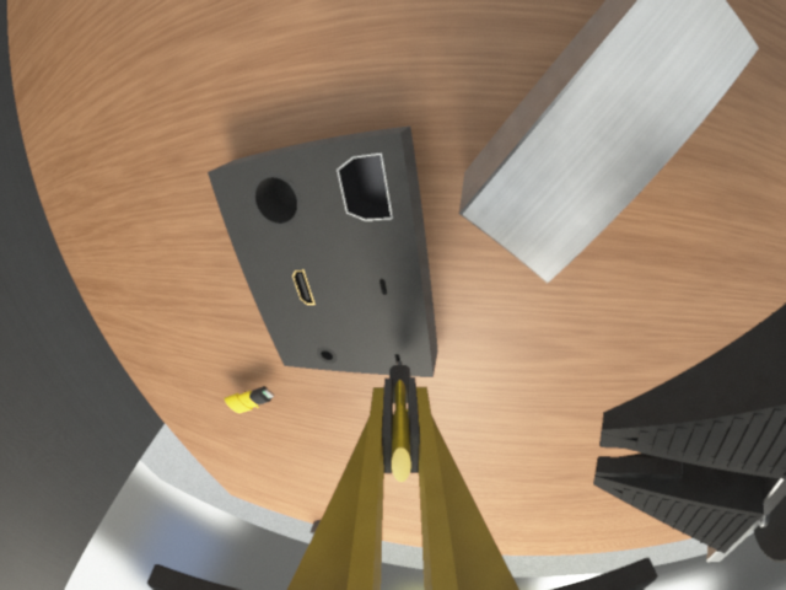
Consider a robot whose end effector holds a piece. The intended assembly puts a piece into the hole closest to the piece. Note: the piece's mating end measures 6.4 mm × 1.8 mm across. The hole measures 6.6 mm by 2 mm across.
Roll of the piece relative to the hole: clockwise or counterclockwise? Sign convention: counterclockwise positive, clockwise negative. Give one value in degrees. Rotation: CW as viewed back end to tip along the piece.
-6
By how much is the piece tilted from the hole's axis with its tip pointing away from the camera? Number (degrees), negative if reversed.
+15
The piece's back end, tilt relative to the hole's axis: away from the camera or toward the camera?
Toward
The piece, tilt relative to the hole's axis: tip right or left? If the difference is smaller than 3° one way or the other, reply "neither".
Left
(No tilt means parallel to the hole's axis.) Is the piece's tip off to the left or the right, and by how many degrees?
The left, 9°
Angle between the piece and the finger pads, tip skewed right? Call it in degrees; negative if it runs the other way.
0
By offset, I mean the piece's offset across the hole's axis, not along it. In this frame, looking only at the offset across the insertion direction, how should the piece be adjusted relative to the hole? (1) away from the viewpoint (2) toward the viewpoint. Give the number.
1
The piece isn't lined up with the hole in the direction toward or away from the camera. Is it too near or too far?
Too near
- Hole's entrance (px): (398,359)
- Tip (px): (399,367)
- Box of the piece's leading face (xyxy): [397, 360, 402, 374]
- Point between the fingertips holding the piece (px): (400,397)
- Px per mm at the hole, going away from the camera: 1.7
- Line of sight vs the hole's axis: 47°
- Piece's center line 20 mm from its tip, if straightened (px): (387,408)
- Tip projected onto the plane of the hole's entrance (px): (402,358)
